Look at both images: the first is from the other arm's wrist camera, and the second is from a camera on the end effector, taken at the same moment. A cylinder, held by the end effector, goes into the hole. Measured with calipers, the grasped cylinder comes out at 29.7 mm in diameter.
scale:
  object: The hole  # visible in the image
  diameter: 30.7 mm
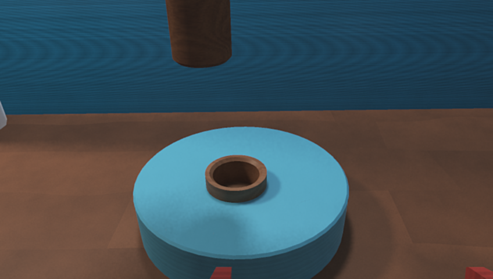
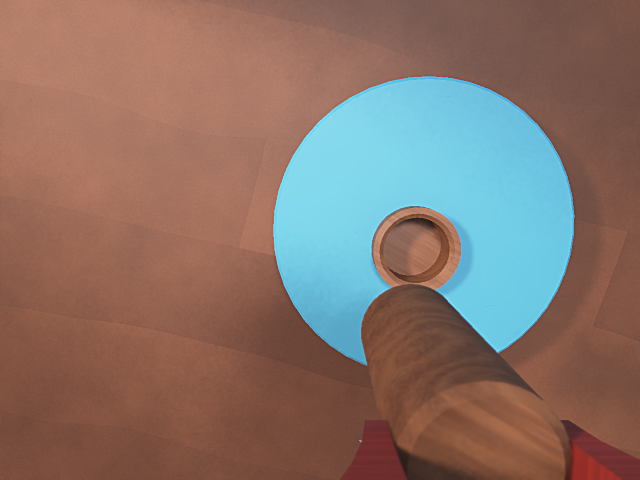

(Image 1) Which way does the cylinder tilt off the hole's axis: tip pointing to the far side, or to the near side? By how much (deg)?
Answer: 0°
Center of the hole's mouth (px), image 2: (417, 251)
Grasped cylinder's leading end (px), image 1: (202, 59)

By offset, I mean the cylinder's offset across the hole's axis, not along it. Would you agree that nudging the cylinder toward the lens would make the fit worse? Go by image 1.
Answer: Yes
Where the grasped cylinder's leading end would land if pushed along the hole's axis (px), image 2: (379, 276)
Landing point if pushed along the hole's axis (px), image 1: (212, 186)
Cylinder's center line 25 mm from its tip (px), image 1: (198, 7)
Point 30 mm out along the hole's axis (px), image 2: (431, 263)
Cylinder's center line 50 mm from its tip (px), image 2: (448, 403)
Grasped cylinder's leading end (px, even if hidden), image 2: (408, 329)
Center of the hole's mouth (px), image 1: (235, 171)
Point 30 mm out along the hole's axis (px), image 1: (234, 131)
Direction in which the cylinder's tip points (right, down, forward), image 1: [0.02, 0.86, 0.51]
